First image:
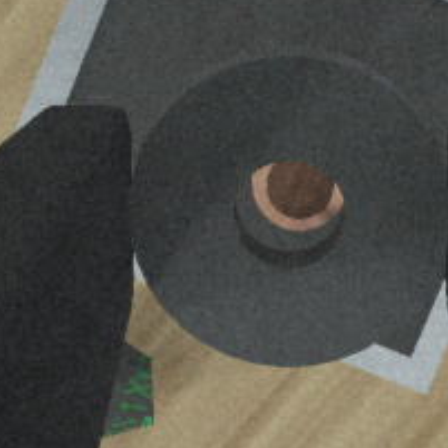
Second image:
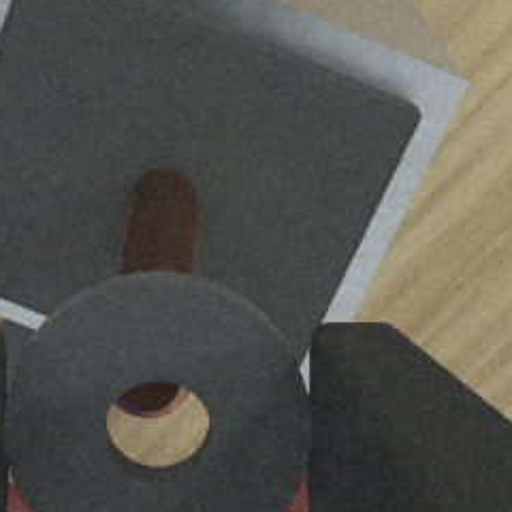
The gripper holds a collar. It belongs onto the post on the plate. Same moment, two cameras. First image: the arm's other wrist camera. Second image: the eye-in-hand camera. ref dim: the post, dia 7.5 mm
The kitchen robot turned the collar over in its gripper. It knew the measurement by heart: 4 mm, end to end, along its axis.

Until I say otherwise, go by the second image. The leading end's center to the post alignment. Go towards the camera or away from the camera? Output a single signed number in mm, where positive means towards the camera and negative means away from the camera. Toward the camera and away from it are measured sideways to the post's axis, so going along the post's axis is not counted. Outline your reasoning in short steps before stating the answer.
Leading end at (157, 417), post at (147, 382)
Gap along the axis ≈ 7.1 mm
Pushed straight on, it lands at (160, 381)
Its miss has a component of 1.2 px towards the camera
Scale that way ≈ 11.2 px/mm
Offset = 1.2 / 11.2 = 0.1 mm
Answer: -0.1
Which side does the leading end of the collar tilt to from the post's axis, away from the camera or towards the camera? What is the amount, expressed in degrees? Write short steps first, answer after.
Leading end at (157, 417)
10 mm back along its center line: (157, 456)
If it were straight, that would be at (153, 473)
The difference has a component of 17.0 px towards the camera
At about 12.47 px/mm, that's 17.0 / 12.47 = 1.4 mm
Its back end leans asin(1.4 / 10) = 8° that way, so its leading end points away from the camera
Answer: away, 8°
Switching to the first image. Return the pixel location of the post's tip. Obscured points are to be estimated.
(300, 185)
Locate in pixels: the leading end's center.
(289, 199)
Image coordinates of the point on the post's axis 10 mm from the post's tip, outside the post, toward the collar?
(304, 204)
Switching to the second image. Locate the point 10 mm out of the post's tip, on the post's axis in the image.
(143, 432)
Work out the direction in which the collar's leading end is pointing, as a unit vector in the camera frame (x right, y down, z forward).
[0.00, -0.25, 0.97]
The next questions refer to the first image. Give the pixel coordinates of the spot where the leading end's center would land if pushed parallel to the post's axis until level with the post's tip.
(287, 185)
